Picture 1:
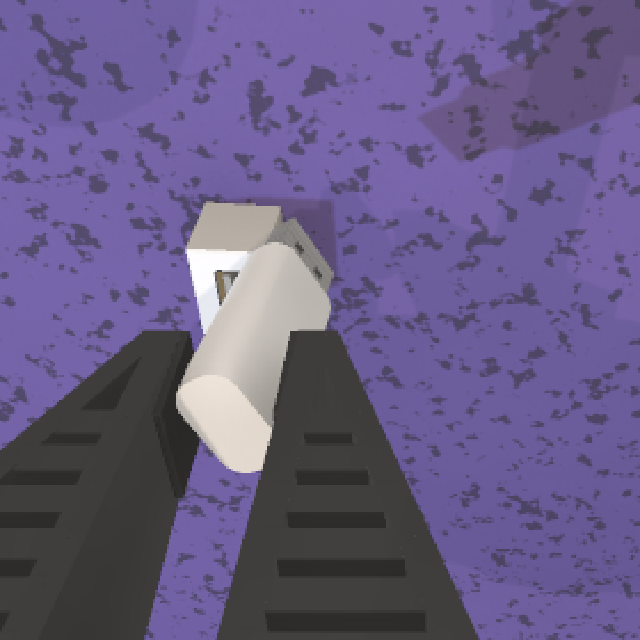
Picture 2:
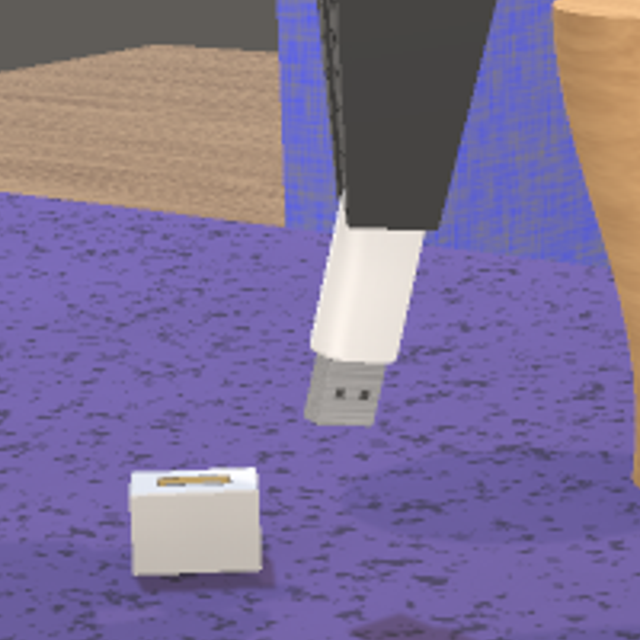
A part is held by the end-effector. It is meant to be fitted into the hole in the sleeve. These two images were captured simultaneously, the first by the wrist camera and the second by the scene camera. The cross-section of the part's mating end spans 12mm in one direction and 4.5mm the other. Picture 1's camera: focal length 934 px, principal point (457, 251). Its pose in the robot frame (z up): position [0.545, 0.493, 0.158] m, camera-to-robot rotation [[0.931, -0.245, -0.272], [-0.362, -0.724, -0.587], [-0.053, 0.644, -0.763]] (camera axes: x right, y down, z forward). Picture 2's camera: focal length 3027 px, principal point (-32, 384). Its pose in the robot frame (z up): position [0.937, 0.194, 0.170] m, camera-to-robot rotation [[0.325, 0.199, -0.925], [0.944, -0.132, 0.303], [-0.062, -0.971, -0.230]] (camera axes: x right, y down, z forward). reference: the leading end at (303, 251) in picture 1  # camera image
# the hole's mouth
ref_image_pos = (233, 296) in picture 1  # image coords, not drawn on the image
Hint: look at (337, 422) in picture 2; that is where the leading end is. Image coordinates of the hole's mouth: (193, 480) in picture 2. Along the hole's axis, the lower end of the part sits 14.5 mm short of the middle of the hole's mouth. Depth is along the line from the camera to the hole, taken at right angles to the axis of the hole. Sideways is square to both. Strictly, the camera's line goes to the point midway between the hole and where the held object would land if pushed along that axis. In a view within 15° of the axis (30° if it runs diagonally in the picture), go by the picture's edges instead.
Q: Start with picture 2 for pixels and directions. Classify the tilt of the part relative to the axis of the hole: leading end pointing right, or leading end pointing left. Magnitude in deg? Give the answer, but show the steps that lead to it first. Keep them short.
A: Leading end at (337, 422)
30 mm back along its center line: (374, 253)
If it were straight, that would be at (331, 250)
The difference has a component of 42.7 px right
At about 5.95 px/mm, that's 42.7 / 5.95 = 7.2 mm
Its back end leans asin(7.2 / 30) = 14° that way, so its leading end points left
Answer: 14° left
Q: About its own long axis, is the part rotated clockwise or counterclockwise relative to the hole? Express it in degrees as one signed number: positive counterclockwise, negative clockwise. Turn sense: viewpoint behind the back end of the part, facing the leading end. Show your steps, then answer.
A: Across its leading end, its midline runs from (309, 421) to (365, 423)
Matched to the hole, that would run from (303, 415) to (372, 428)
So it's rolled about 33° counterclockwise
Answer: 33
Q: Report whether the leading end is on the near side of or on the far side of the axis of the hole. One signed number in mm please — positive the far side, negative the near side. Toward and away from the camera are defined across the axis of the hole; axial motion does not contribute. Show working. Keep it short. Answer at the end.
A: Picture 2: leading end at (337, 422), hole at (193, 480)
Picture 1: leading end at (303, 251), hole at (233, 296)
Let g be the gap along the axis, d the offset away from picture 2's camera, and s the offset to the right in picture 2
s ≈ 25.6 mm
In picture 2 it looks 9.0 mm out along the axis: 0.96 g + 0.26 d - 0.01 s = 9.0
In picture 1 it looks 8.6 mm across the axis (right is positive): -0.94 d - 0.34 s = 8.6
Solving: g = 14.6 mm, d = -18.4 mm
Answer: -18.4
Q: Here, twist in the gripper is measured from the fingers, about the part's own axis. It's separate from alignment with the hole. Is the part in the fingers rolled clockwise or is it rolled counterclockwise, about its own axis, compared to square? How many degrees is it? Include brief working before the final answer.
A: Across its leading end, its midline runs from (309, 421) to (365, 423)
Square in the fingers, that would run from (303, 415) to (372, 428)
So it's rolled about 30° counterclockwise
Answer: 30° counterclockwise
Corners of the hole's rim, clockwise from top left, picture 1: (215, 271), (242, 272), (249, 319), (224, 318)
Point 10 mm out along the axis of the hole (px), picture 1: (220, 332)
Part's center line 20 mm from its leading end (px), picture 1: (278, 310)
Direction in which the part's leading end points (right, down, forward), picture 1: [0.04, -0.44, 0.90]
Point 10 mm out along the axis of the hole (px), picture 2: (191, 426)
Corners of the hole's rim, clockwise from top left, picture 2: (158, 478), (228, 475), (229, 483), (158, 486)
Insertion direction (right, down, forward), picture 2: [0.06, 0.97, 0.23]
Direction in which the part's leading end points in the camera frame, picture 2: [-0.18, 0.95, 0.24]
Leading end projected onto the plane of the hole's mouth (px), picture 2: (340, 503)
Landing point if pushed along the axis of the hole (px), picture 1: (318, 198)
